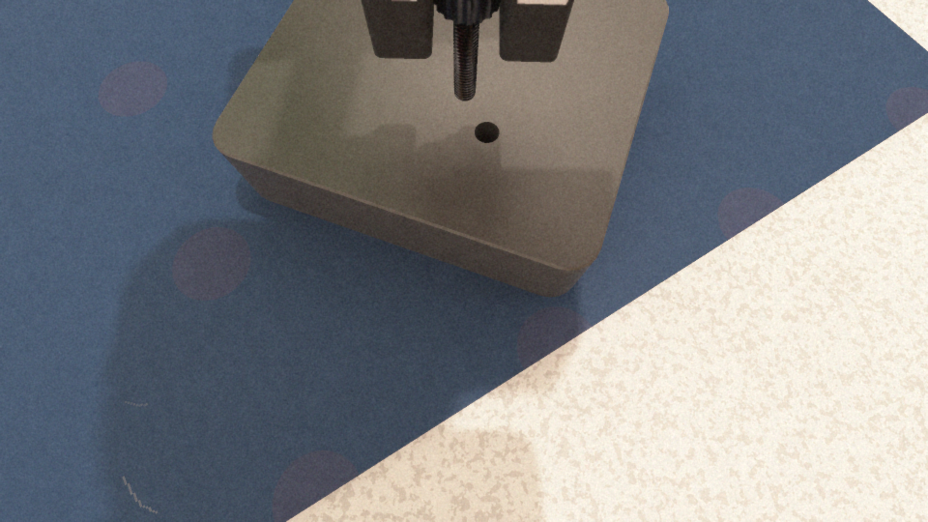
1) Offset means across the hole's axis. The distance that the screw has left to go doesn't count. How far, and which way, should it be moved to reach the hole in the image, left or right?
4.6 mm right
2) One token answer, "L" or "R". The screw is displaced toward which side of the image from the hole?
L
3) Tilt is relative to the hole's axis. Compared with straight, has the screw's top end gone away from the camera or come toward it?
Toward
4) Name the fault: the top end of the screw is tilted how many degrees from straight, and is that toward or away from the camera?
3.6 degrees toward the camera
